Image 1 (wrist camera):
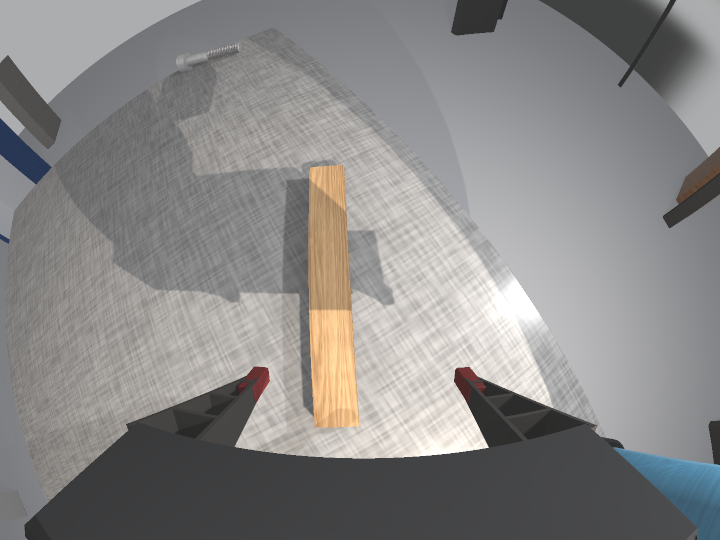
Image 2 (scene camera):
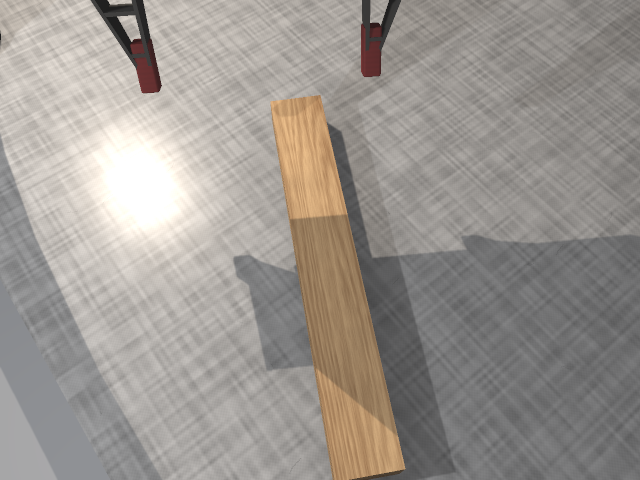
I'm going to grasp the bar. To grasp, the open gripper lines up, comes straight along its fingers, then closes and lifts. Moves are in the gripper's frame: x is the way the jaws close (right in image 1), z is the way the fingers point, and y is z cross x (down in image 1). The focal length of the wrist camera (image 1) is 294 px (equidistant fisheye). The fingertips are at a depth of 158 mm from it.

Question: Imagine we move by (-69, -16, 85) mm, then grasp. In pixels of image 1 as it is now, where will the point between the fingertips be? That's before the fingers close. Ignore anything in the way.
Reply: (280, 313)

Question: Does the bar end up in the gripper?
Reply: No

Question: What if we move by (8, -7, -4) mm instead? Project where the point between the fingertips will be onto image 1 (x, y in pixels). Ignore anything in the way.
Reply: (376, 371)

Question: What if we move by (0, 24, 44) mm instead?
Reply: (361, 379)
